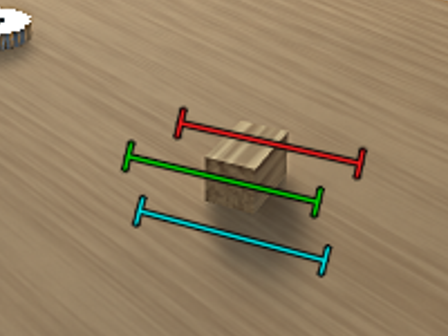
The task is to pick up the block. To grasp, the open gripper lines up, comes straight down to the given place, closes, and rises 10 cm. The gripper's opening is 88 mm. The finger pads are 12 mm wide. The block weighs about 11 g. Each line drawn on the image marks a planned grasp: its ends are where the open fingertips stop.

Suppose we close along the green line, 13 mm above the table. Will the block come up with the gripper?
Yes.
